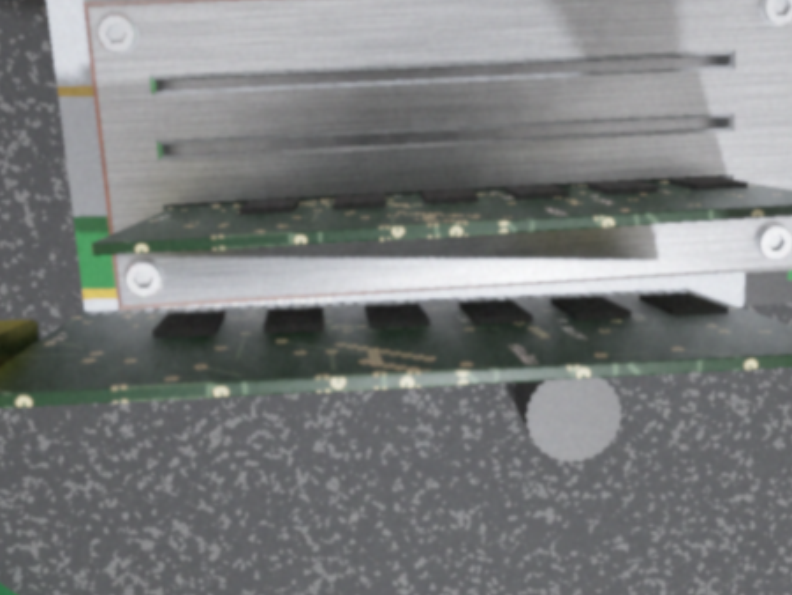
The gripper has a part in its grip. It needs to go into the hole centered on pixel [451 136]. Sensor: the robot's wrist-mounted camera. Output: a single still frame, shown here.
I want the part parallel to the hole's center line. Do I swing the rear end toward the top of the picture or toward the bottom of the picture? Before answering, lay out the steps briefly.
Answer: Leading end at (398, 303)
30 mm back along its center line: (420, 343)
If it were straight, that would be at (404, 351)
The difference has a component of 8.3 px toward the top of the picture
At about 7.67 px/mm, that's 8.3 / 7.67 = 1.1 mm
Its rear end leans asin(1.1 / 30) = 2° that way, so its leading end points toward the bottom of the picture
So: Down
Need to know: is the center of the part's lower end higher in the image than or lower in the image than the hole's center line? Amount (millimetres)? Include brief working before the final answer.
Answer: Leading end at (398, 303), hole at (451, 136)
Gap along the axis ≈ 13.3 mm
Pushed straight in, it lands at (395, 288)
Its miss has a component of 151.9 px toward the bottom of the picture
Scale that way ≈ 5.83 px/mm
Offset = 151.9 / 5.83 = 26.1 mm
So: 26.1 mm lower
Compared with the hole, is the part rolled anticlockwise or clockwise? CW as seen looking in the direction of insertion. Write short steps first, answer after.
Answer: Across its leading end, its midline runs from (99, 315) to (672, 293)
Matched to the hole, that would run from (100, 325) to (672, 283)
So it's rolled about 2° clockwise
So: Clockwise
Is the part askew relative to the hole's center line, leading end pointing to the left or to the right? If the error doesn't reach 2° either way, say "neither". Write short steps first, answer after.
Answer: Leading end at (398, 303)
30 mm back along its center line: (420, 343)
If it were straight, that would be at (404, 351)
The difference has a component of 15.8 px to the right
At about 7.9 px/mm, that's 15.8 / 7.9 = 2.0 mm
Its rear end leans asin(2.0 / 30) = 4° that way, so its leading end points to the left
So: Left
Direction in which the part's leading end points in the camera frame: [-0.14, -0.15, 0.98]
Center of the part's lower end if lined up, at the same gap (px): (459, 137)
